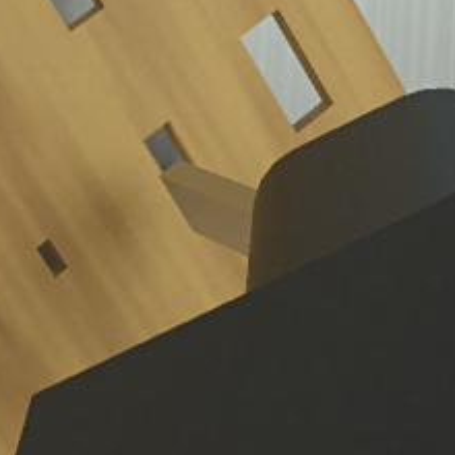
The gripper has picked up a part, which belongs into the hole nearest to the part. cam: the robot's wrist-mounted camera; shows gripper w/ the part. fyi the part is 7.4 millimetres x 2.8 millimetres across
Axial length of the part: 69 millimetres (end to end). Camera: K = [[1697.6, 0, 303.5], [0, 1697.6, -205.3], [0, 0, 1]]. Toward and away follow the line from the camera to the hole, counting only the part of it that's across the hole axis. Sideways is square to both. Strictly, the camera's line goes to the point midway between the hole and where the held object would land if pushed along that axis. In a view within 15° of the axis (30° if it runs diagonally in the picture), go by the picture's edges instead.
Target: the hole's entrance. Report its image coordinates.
(174, 161)
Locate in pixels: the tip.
(185, 195)
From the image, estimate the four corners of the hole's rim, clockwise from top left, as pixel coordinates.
(144, 141), (168, 122), (203, 180), (180, 199)
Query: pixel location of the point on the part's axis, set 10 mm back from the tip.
(224, 211)
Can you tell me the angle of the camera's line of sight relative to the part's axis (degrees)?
26°
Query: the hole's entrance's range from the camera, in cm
19.4 cm
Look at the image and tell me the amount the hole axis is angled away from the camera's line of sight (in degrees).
26°
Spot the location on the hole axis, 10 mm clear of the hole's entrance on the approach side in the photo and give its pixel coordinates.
(212, 175)
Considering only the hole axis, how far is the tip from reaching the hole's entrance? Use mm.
7.1 mm
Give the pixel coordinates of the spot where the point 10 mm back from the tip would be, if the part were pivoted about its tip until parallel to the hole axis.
(225, 211)
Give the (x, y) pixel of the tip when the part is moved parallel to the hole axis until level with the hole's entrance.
(158, 184)
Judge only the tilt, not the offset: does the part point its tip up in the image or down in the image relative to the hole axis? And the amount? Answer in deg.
0°
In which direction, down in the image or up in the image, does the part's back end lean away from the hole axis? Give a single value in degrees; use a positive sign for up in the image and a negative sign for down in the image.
0
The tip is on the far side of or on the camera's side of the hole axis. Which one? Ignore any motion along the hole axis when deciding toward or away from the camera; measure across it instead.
Camera's side
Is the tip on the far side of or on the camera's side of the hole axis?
Camera's side
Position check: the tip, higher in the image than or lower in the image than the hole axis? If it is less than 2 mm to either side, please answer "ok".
Lower
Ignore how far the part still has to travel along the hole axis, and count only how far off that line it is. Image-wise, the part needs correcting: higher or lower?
Higher
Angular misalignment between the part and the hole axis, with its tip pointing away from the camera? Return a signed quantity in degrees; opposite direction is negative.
1
